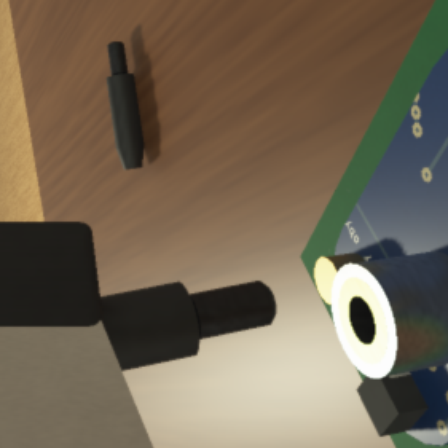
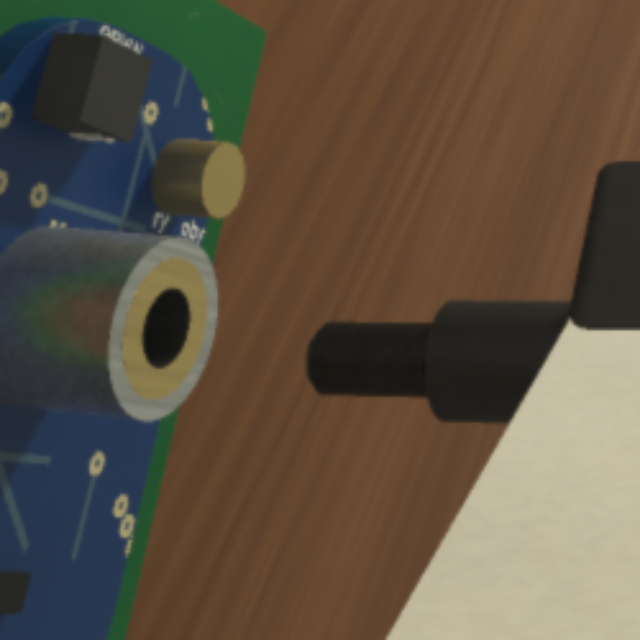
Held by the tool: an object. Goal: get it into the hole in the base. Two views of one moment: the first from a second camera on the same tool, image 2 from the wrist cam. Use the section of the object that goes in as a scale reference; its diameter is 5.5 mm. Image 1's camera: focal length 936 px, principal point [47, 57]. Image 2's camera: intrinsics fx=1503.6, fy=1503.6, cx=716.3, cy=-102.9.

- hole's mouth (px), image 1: [362, 320]
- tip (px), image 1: [269, 301]
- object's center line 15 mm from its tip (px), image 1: [154, 324]
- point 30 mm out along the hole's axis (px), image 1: [135, 359]
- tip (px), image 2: [317, 358]
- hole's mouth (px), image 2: [166, 327]
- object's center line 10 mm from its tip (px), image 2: [436, 360]
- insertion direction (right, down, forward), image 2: [-0.97, -0.02, 0.26]
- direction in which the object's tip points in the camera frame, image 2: [-0.97, 0.05, 0.23]
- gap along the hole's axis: 11.2 mm
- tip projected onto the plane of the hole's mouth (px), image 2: [192, 344]
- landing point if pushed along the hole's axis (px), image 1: [349, 288]
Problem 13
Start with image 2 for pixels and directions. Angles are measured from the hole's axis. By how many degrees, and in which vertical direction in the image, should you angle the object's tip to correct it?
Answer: 4° up
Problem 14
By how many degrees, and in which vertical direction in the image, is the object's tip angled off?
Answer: 4° down
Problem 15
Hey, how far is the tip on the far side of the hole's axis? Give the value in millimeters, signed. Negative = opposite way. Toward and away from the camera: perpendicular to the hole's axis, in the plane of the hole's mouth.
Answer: 4.0
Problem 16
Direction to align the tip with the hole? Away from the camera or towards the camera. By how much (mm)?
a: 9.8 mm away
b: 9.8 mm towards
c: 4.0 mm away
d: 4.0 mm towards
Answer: d
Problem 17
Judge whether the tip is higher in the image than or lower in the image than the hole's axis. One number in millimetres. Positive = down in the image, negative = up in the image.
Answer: 1.1
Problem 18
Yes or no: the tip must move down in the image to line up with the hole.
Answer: no
